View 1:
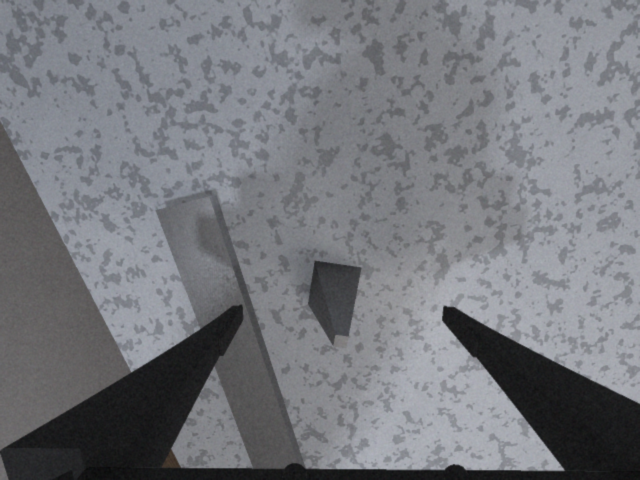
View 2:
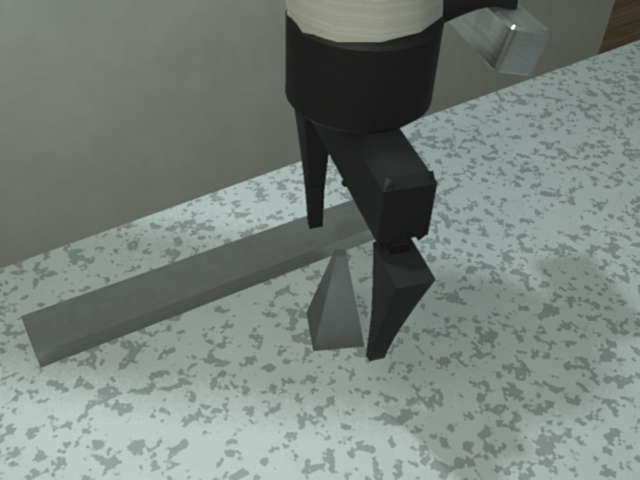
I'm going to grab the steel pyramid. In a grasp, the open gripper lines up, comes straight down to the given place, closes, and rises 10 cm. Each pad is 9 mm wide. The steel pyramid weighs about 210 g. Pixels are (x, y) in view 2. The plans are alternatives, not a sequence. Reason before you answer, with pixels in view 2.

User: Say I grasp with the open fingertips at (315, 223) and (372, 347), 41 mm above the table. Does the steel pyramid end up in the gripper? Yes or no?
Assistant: Way in: clear.
The fingers overlap it by 24 mm from their tips.
Width at the pads: 16 mm
Once gripped, the pads press on it about 10° from head-on.
Weight: about 210 g
Center of mass: (336, 307), 3 mm horizontally from the middle of where it's gripped
The pads can hold that.
Answer: Yes

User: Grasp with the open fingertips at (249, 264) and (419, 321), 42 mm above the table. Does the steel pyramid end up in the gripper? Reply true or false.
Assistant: Way in: clear.
The fingers overlap it by 18 mm from their tips.
They meet a corner or a slope.
That's too steep for friction to hold.
Answer: false

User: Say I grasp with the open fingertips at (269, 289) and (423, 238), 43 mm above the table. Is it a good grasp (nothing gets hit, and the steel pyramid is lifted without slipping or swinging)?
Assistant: Way in: clear.
The fingers overlap it by 13 mm from their tips.
They meet a corner or a slope.
That's too steep for friction to hold.
Answer: No
